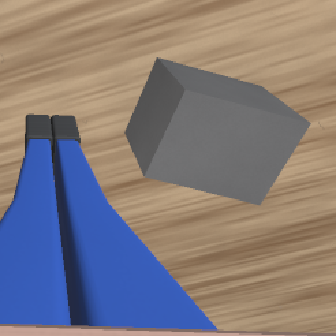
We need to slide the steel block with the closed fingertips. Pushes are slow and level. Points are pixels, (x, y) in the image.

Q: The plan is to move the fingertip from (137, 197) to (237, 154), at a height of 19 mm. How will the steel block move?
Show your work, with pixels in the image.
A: In the image, it goes mostly right.
The center of mass is at (206, 128).
The push's line passes below the center of mass.
Pushing right, below the center of mass, turns it counterclockwise.
Answer: It slides, and turns counterclockwise by about 30° (seen from above).
